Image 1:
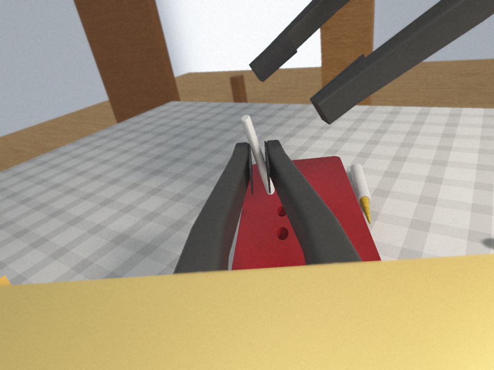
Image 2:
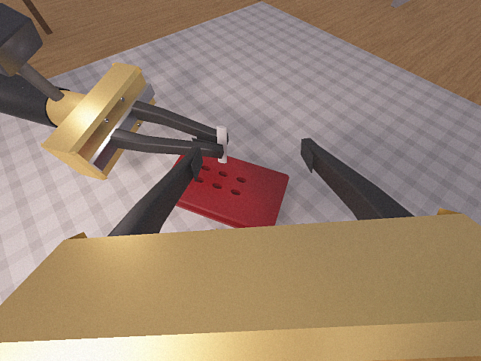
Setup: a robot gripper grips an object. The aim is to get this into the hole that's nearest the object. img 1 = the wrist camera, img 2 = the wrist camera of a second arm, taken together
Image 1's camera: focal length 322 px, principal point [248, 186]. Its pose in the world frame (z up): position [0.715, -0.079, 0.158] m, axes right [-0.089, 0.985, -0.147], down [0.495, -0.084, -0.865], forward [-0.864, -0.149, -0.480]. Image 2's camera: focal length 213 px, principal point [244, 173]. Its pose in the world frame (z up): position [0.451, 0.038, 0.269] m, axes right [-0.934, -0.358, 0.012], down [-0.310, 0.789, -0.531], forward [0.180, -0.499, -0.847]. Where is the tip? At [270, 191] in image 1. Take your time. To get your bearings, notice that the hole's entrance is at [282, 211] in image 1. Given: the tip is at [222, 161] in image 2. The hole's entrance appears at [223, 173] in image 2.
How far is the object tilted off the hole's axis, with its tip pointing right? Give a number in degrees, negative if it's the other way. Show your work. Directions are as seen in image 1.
Tip at [270, 191]
50 mm back along its center line: [246, 121]
If it were straight, that would be at [261, 118]
The difference has a component of 14.9 px left
At about 1.68 px/mm, that's 14.9 / 1.68 = 8.9 mm
Its top leans asin(8.9 / 50) = 10° that way, so its tip points right
Answer: 10
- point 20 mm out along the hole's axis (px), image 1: [279, 186]
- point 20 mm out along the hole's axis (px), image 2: [222, 165]
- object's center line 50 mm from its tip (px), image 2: [221, 129]
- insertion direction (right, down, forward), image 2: [-0.01, 0.53, 0.85]
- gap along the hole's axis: 18.4 mm
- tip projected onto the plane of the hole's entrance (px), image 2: [223, 169]
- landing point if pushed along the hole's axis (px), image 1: [273, 213]

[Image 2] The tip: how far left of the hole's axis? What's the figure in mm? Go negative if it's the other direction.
-0.8
